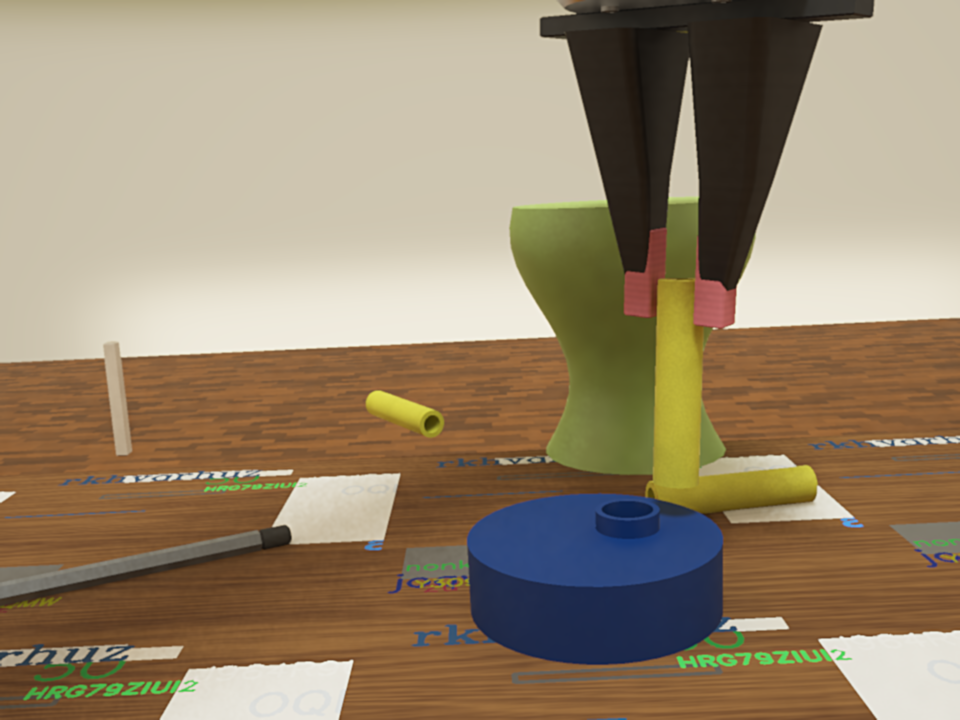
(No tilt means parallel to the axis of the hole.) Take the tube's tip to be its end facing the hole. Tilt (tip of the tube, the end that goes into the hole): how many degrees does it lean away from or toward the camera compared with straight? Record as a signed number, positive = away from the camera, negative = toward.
-4°

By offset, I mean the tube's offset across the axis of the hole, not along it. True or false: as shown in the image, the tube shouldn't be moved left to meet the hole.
False

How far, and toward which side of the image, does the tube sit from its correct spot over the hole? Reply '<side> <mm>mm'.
right 14.5mm

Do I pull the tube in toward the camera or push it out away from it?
Pull it in toward the camera, 12.3 mm.

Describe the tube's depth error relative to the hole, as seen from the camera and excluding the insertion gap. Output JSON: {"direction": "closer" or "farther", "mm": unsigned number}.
{"direction": "farther", "mm": 12.3}

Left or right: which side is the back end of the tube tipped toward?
Right
